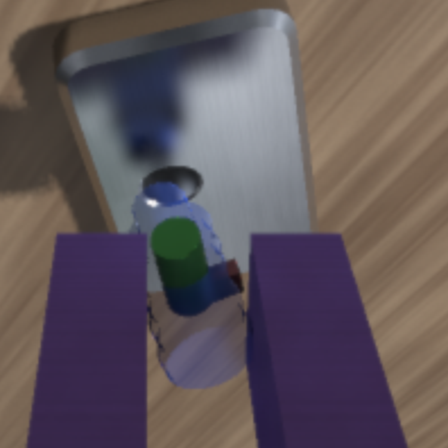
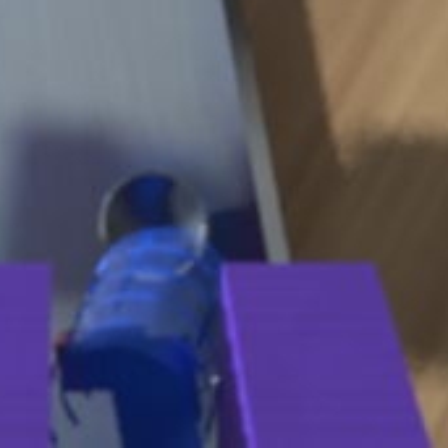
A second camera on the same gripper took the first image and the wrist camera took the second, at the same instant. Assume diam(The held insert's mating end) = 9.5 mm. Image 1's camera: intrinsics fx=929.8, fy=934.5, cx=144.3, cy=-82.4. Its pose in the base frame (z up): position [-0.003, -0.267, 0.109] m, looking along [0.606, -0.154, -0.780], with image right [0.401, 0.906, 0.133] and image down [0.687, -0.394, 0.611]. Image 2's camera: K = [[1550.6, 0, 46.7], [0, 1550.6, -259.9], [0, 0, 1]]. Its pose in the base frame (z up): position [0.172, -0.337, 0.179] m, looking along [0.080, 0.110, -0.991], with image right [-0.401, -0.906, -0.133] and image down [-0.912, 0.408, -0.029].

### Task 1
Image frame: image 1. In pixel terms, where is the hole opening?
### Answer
[170, 186]
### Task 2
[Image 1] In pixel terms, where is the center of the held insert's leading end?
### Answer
[158, 202]
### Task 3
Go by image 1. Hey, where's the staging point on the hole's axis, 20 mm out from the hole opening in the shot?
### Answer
[189, 289]
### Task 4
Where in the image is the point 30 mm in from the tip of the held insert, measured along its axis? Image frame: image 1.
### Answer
[210, 355]
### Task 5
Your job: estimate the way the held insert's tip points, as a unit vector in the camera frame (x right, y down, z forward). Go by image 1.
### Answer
[-0.24, -0.49, 0.84]
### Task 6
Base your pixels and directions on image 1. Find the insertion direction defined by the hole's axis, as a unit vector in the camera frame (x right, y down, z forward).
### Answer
[-0.13, -0.61, 0.78]
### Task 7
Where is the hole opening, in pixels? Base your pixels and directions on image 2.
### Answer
[153, 225]
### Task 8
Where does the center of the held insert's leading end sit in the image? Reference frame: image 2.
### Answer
[179, 268]
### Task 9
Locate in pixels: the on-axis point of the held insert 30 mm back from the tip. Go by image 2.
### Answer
[123, 419]
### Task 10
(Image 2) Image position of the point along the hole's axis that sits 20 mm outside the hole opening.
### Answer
[139, 284]
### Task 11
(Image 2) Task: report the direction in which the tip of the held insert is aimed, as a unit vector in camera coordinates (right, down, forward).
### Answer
[0.24, -0.11, 0.96]
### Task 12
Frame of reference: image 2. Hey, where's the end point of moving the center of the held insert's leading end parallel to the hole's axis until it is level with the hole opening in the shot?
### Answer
[181, 254]
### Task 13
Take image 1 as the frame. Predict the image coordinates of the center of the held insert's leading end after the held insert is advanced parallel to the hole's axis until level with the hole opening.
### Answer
[154, 178]
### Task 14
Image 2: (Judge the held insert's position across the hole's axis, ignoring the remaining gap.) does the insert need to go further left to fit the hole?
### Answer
yes
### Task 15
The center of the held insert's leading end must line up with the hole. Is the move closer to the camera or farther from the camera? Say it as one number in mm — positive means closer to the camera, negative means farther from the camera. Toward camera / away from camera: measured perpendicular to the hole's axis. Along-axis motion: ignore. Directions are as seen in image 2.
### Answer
2.3
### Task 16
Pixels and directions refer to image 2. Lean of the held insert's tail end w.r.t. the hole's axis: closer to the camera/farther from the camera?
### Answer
Farther
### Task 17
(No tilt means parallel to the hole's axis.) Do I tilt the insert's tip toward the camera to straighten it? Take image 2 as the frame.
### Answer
No.
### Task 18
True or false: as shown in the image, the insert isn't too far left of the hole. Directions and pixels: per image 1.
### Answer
False
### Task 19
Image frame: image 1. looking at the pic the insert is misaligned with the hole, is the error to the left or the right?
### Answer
to the left
